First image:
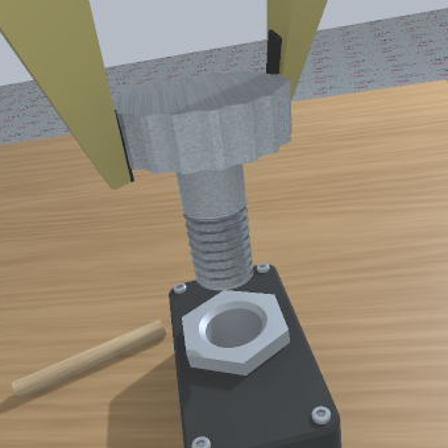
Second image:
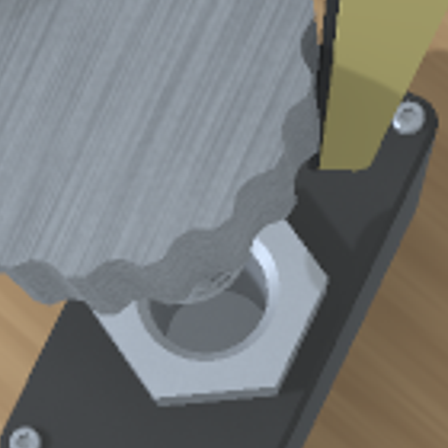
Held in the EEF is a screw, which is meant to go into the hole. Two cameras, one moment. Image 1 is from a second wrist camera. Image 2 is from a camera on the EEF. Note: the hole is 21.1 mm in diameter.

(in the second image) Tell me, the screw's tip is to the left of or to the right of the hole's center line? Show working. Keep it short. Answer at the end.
Tip at (188, 244), hole at (206, 290)
Gap along the axis ≈ 20.8 mm
Pushed straight in, it lands at (199, 290)
Its miss has a component of 7.2 px left
Scale that way ≈ 5.8 px/mm
Offset = 7.2 / 5.8 = 1.2 mm
=> left

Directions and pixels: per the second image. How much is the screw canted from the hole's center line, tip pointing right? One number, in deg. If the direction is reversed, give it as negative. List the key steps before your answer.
Tip at (188, 244)
50 mm back along its center line: (105, 86)
If it were straight, that would be at (146, 74)
The difference has a component of 43.4 px left
At about 8.97 px/mm, that's 43.4 / 8.97 = 4.8 mm
Its back end leans asin(4.8 / 50) = 6° that way, so its tip points right
=> 6

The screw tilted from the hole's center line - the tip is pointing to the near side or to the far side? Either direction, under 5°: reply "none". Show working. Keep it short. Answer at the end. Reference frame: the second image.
Tip at (188, 244)
50 mm back along its center line: (105, 86)
If it were straight, that would be at (146, 74)
The difference has a component of 0.4 px to the far side
At about 8.48 px/mm, that's 0.4 / 8.48 = 0.0 mm
Its back end leans asin(0.0 / 50) = 0° that way
=> none
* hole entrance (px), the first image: (232, 323)
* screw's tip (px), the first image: (224, 275)
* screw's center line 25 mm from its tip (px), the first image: (214, 204)
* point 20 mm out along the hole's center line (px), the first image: (222, 278)
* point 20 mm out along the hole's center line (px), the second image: (197, 246)
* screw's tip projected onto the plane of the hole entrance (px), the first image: (235, 321)

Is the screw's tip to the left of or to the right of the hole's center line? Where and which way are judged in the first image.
right

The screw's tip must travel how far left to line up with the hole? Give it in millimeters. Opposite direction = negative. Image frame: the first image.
1.1
